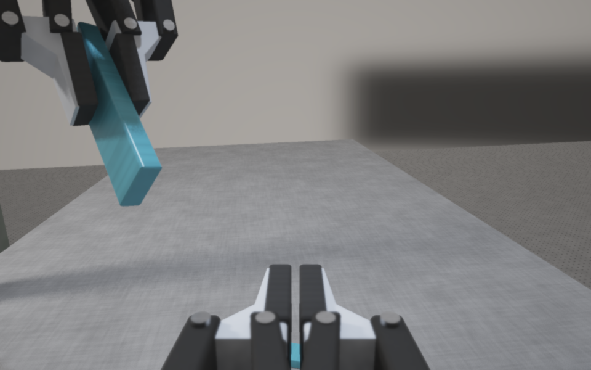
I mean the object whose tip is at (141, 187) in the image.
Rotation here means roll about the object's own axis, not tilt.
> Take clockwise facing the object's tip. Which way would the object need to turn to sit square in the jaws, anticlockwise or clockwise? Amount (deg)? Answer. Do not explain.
anticlockwise, 14.9°
